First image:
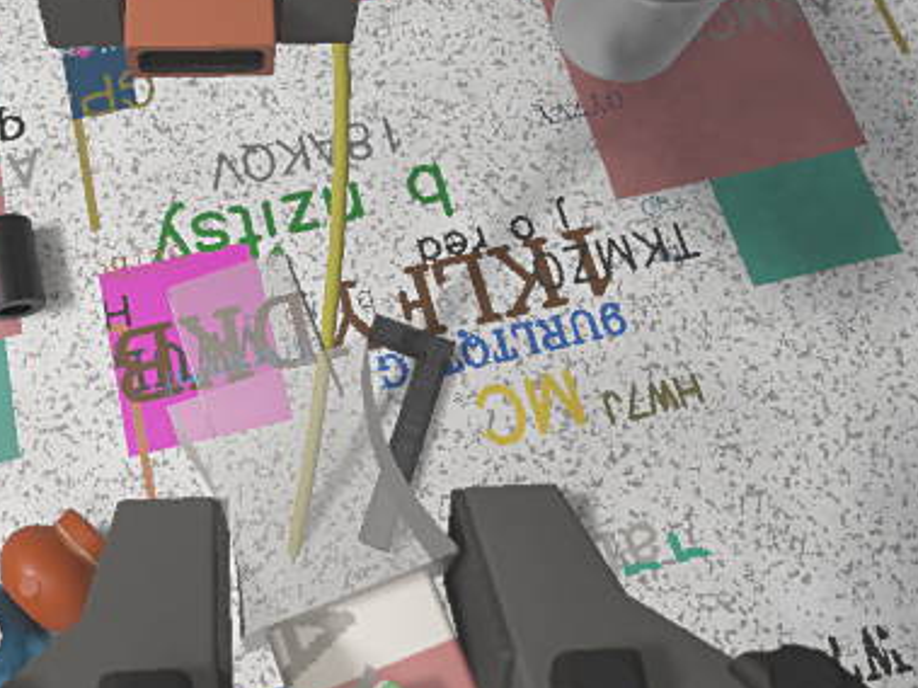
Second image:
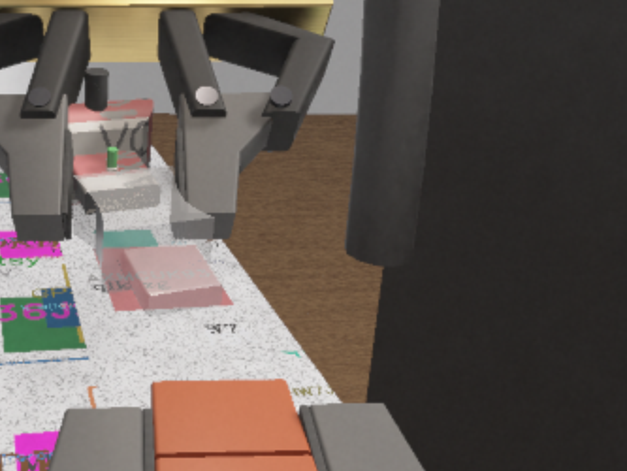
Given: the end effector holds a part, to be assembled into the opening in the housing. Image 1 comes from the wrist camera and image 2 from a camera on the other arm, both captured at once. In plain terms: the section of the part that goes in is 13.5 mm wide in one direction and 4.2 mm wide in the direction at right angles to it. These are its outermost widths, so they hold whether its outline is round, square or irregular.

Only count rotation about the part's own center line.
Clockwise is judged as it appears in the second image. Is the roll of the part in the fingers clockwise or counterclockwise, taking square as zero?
Clockwise
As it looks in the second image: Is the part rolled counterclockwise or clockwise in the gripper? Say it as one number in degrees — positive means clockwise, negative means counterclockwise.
3
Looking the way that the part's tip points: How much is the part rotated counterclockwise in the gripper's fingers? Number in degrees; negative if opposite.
3
